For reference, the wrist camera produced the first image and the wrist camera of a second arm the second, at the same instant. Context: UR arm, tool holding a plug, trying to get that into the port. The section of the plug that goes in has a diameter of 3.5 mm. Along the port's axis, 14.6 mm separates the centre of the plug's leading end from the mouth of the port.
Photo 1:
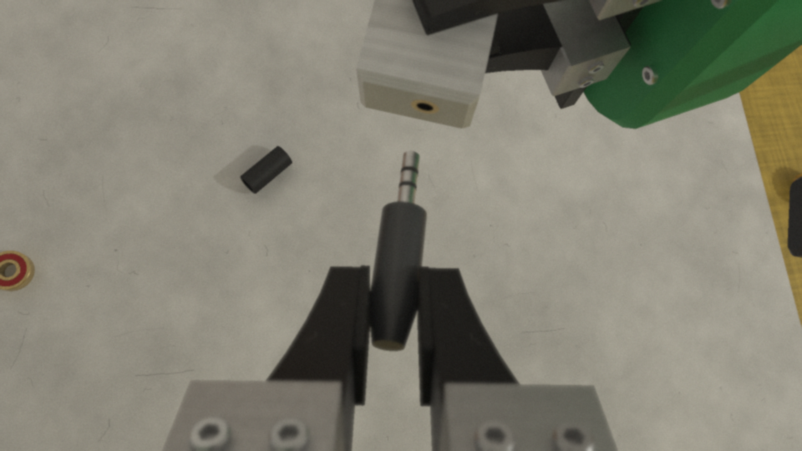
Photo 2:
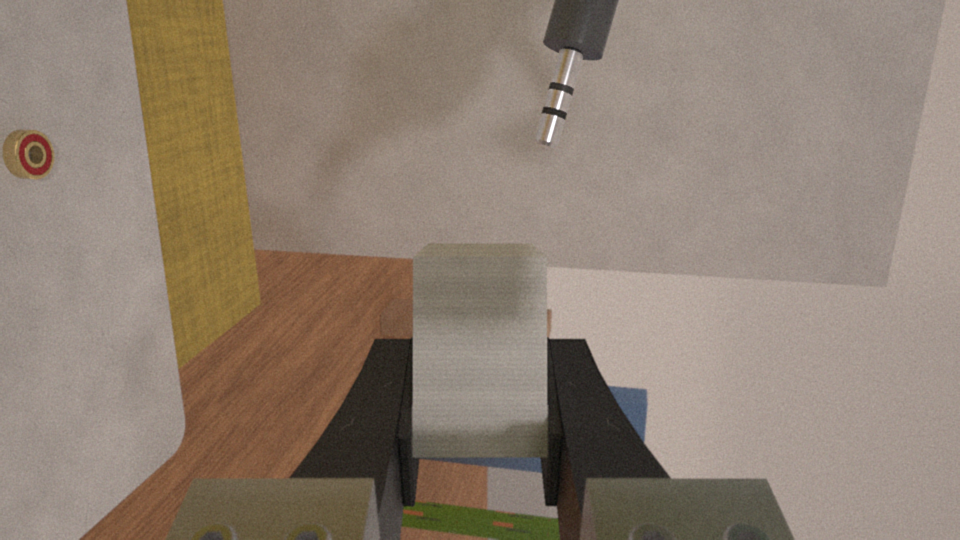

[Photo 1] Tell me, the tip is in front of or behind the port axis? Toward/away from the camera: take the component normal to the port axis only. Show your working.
Photo 1: tip at (411, 154), port at (424, 106)
Photo 2: tip at (544, 146), port at (486, 248)
Let g be the gap along the axis, d the offset away from photo 1's camera, and s the offset to the right in photo 1
s ≈ -0.4 mm
In photo 1 it looks 9.8 mm out along the axis: 0.91 g + 0.42 d = 9.8
In photo 2 it looks 8.4 mm across the axis (right is positive): -1.0 d - 0.04 s = 8.4
Solving: g = 14.6 mm, d = -8.4 mm
So: In front
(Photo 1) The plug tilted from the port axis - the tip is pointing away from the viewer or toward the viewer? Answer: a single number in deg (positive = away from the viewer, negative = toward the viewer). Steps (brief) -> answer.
If it were straight, the plug would be seen about 70° from end-on
It's seen about 54° from end-on
Its rear end leans 70 - 54 = 16° toward the viewer, so its tip points away from the viewer
So: 16
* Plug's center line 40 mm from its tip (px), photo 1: (388, 344)
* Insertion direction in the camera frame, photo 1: [0.22, -0.95, 0.22]
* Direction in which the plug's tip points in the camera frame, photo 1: [0.11, -0.87, 0.48]
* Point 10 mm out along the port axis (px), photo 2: (486, 177)
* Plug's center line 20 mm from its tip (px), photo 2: (584, 7)
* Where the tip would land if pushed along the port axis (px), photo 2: (545, 248)
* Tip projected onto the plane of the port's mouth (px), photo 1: (427, 89)
